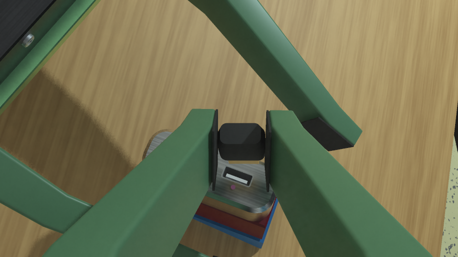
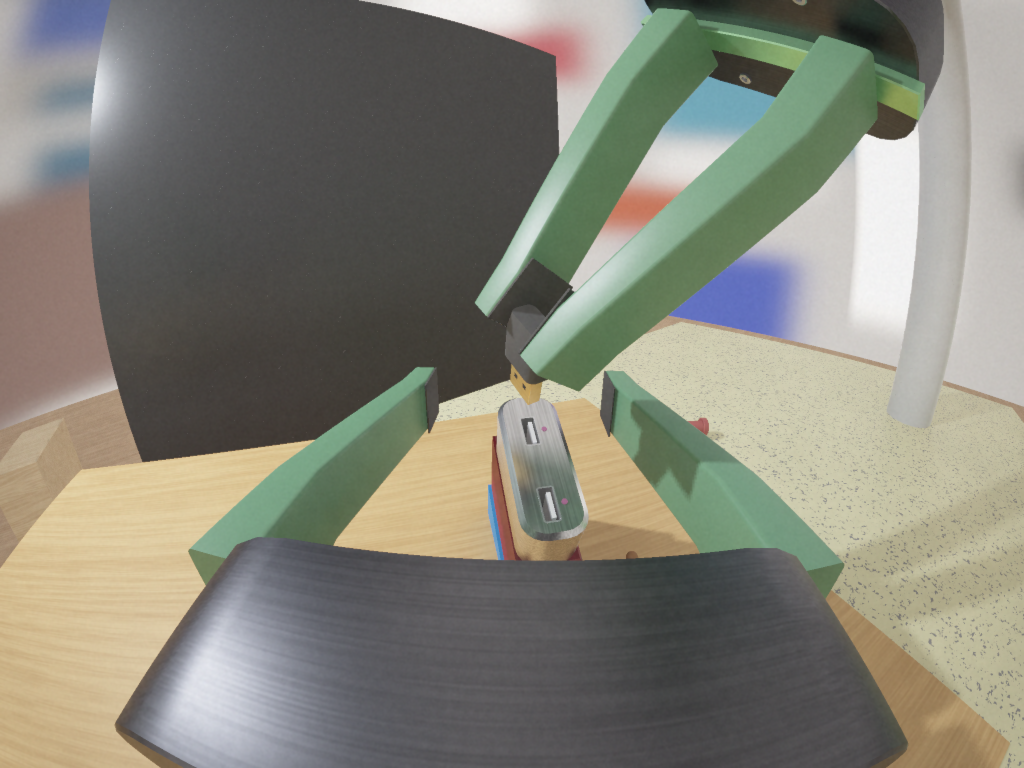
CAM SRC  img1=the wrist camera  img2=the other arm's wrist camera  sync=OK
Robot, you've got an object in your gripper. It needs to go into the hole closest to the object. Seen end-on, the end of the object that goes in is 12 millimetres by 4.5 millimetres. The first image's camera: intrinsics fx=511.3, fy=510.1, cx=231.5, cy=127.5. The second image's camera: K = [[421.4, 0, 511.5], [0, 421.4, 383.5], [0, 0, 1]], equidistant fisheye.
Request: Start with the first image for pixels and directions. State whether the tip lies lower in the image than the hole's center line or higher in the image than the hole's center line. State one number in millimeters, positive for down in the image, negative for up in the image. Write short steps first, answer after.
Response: Tip at x=243, y=158, hole at x=237, y=176
Gap along the axis ≈ 19.4 mm
Pushed straight in, it lands at x=243, y=170
Its miss has a component of 5.5 px up in the image
Scale that way ≈ 2.25 px/mm
Offset = 5.5 / 2.25 = 2.4 mm
Answer: -2.4
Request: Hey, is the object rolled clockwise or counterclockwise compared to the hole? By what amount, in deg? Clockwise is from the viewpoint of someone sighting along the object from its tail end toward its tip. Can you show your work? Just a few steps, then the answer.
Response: Across its tip, its midline runs from x=228, y=158 to x=259, y=158
Matched to the hole, that would run from x=229, y=153 to x=258, y=163
So it's rolled about 20° counterclockwise
Answer: Counterclockwise, 20°
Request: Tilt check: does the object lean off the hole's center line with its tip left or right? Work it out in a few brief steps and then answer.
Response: Tip at x=243, y=158
20 mm back along its center line: x=241, y=142
If it were straight, that would be at x=244, y=143
The difference has a component of 2.9 px left
At about 2.78 px/mm, that's 2.9 / 2.78 = 1.0 mm
Its tail end leans asin(1.0 / 20) = 3° that way, so its tip points right
Answer: Right
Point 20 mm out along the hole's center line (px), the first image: x=237, y=164
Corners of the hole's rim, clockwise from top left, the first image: x=226, y=166, x=252, y=176, x=248, y=186, x=222, y=176
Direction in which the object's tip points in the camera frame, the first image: [0.06, 0.34, 0.94]
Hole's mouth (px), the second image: x=530, y=430
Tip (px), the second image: x=524, y=390
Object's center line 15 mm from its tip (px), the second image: x=528, y=358
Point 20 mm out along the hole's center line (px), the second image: x=535, y=392
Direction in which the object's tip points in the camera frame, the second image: [-0.06, 0.67, 0.74]
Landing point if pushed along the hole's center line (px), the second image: x=520, y=428
